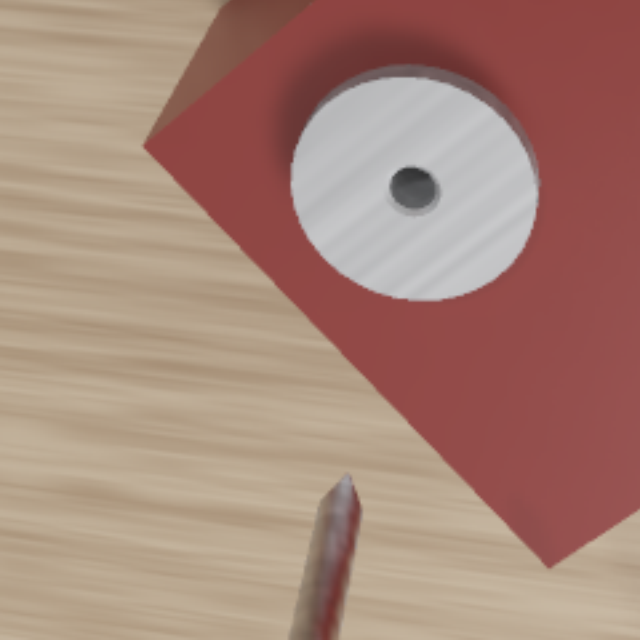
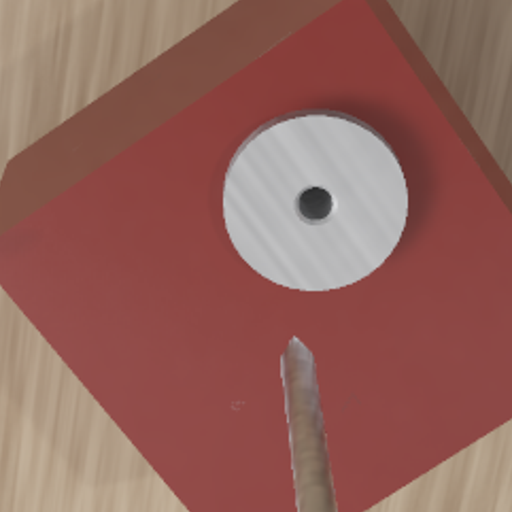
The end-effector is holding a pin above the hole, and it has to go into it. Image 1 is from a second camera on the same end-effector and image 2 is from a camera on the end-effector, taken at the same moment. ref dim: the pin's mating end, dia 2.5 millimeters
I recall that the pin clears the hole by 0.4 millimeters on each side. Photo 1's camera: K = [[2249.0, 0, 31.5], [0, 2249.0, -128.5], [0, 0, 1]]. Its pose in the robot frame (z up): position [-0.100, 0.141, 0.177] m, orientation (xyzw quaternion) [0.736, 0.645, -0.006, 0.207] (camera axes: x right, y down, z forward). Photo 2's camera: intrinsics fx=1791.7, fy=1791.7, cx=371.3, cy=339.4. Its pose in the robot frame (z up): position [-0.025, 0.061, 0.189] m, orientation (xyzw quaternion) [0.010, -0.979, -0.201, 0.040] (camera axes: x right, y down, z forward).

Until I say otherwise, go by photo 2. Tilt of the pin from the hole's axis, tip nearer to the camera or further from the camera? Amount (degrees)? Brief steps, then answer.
If it were straight, the pin would be seen about 23° from end-on
It's seen about 26° from end-on
Its back end leans 26 - 23 = 3° further from the camera, so its tip points nearer to the camera
Answer: nearer, 3 degrees
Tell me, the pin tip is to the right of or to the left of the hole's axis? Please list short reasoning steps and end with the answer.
Tip at x=294, y=339, hole at x=315, y=205
Gap along the axis ≈ 32.1 mm
Pushed straight in, it lands at x=282, y=202
Its miss has a component of 33.0 px to the left
Scale that way ≈ 10.76 px/mm
Offset = 33.0 / 10.76 = 3.1 mm
Answer: left
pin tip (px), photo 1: x=347, y=476
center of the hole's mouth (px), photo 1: x=412, y=190
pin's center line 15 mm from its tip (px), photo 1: x=316, y=627
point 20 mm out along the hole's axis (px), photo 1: x=372, y=327
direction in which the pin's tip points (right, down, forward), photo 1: [0.24, -0.27, 0.93]
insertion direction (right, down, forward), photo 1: [0.28, -0.30, 0.91]
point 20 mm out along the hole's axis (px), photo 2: x=326, y=283
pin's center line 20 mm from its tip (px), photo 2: x=311, y=469
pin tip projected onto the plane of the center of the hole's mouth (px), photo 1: x=414, y=230
